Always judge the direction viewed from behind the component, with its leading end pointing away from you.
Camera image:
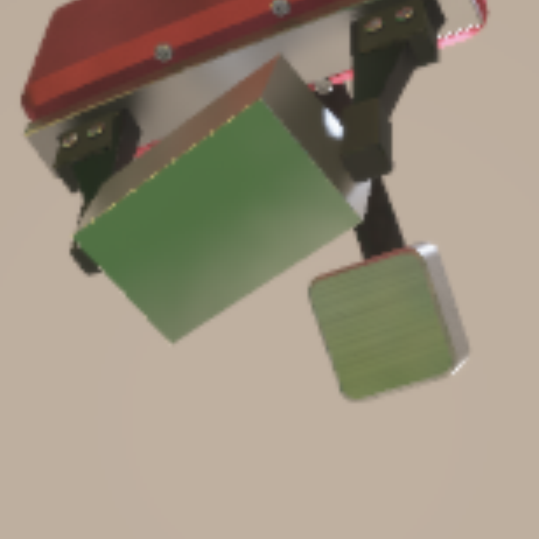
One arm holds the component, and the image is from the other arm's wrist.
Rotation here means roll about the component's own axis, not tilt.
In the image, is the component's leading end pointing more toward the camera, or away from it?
toward

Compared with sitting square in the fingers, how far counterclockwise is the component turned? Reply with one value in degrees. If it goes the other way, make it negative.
-15.0
